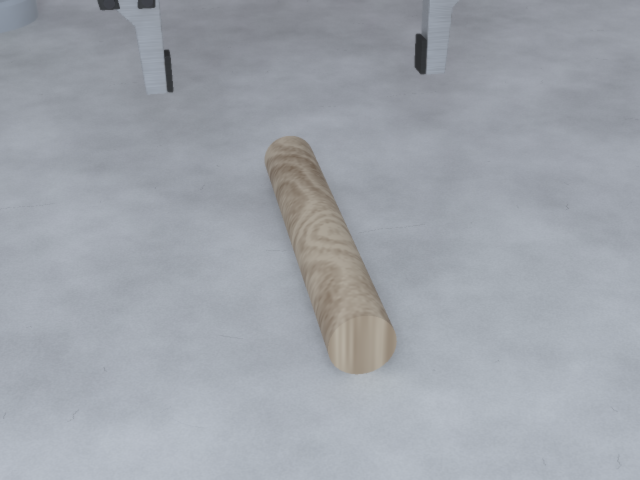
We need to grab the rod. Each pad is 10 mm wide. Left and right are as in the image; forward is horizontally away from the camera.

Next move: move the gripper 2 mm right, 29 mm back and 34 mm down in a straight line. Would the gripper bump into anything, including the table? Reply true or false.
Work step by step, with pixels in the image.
Path of the gripper's tip: [297, 79] to [301, 177]
Height above the table: 53 mm to 19 mm
Nothing is in the way.
Answer: false
